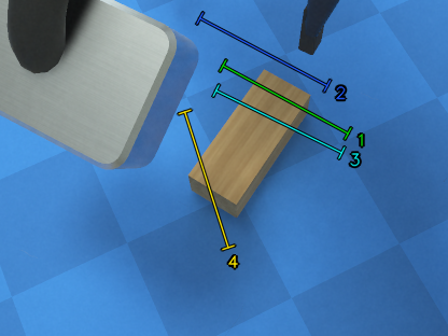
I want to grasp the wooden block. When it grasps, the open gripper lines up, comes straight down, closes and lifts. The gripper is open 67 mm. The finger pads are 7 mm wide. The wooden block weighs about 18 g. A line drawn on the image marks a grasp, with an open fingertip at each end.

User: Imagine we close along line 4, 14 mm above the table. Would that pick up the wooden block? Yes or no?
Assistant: No
